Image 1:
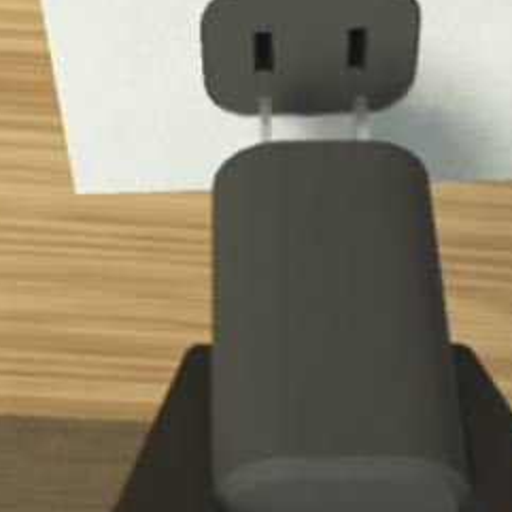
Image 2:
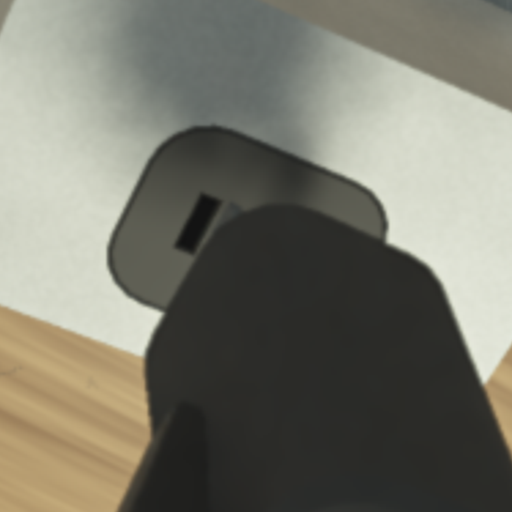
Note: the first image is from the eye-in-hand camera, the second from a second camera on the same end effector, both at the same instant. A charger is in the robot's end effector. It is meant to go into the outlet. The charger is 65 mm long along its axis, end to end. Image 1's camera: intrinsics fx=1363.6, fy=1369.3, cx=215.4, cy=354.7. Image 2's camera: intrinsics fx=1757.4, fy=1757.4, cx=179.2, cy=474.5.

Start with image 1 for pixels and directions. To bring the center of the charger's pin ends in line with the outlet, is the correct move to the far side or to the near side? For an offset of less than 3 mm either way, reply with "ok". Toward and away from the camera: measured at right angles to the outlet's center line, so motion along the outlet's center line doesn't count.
Near side
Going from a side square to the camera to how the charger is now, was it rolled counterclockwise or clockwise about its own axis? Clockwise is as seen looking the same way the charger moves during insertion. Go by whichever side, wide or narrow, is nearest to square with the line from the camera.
Clockwise
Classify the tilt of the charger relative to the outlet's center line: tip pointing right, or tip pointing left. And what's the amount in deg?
0 degrees
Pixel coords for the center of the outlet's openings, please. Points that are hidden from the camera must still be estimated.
(310, 51)
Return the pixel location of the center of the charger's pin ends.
(311, 112)
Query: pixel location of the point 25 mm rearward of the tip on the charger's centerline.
(320, 252)
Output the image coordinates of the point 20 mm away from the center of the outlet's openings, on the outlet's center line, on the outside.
(316, 156)
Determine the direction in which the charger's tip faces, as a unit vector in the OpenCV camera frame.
[0.00, -0.80, 0.60]
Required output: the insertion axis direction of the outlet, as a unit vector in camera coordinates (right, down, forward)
[0.00, -0.80, 0.60]
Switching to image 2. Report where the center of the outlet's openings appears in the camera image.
(247, 244)
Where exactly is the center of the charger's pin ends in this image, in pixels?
(272, 248)
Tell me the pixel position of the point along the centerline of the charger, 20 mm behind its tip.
(296, 344)
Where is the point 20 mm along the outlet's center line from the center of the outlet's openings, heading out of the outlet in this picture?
(268, 334)
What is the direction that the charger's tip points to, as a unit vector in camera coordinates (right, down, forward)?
[-0.08, -0.58, 0.81]
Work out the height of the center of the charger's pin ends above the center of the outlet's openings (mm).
7.6
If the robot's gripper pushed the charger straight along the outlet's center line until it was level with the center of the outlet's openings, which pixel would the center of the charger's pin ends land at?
(264, 216)
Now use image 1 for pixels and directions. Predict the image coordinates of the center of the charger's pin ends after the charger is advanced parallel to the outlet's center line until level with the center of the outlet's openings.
(308, 73)
